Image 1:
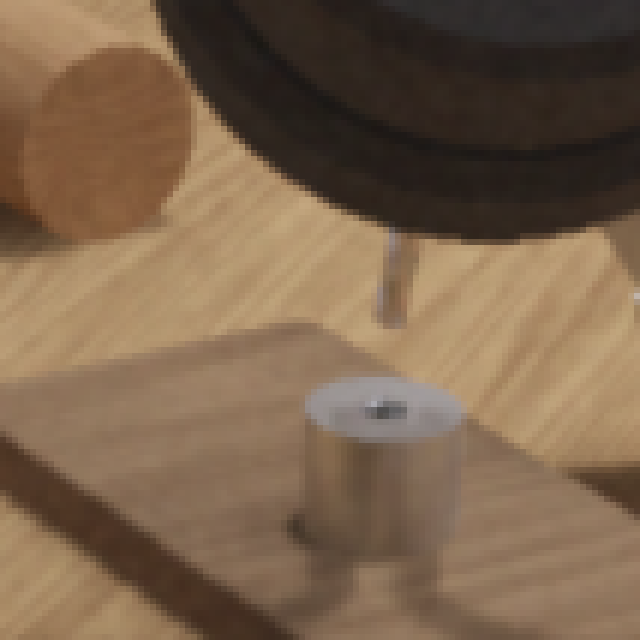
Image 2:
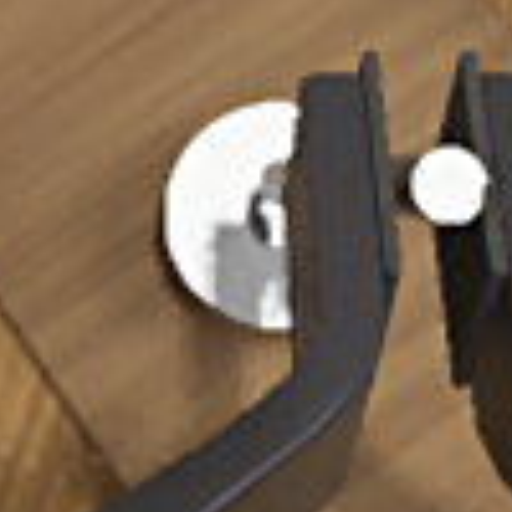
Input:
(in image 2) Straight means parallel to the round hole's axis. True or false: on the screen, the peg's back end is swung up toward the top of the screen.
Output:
False
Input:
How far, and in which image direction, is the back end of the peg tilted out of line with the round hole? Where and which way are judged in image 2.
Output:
8.6° to the right
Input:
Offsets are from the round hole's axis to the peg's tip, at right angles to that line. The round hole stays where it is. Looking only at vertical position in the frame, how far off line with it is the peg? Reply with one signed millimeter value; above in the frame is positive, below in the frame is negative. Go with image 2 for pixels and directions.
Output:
+3 mm
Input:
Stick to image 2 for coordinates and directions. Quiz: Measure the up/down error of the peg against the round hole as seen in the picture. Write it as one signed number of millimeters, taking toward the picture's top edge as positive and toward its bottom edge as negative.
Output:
+3 mm
